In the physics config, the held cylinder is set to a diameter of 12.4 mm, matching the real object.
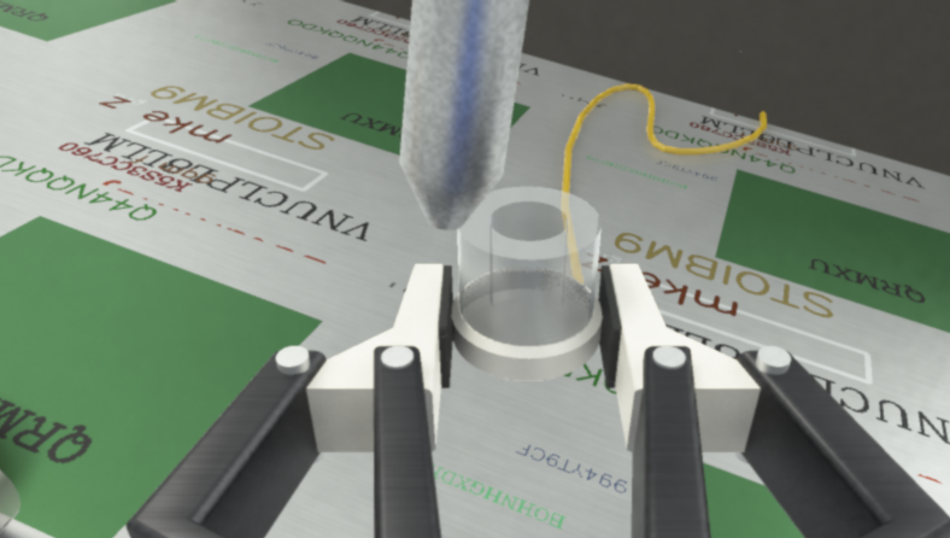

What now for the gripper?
Tilt the held cylinder's rear end 7.7° left and 4.9° toward the camera, pivoting on its tip. Move the held cylinder 12 mm right and 26 mm away from the camera. Then push it straight in.
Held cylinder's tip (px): (445, 222)
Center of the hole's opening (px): (528, 220)
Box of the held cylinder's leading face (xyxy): [427, 214, 463, 230]
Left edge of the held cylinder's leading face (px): (427, 219)
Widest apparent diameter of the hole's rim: 78 px
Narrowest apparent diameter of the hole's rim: 40 px
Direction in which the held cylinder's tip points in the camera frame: [-0.13, 0.86, 0.50]
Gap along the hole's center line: 15 mm
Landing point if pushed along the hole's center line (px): (449, 319)
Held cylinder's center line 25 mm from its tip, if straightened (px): (436, 18)
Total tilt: 9.1°
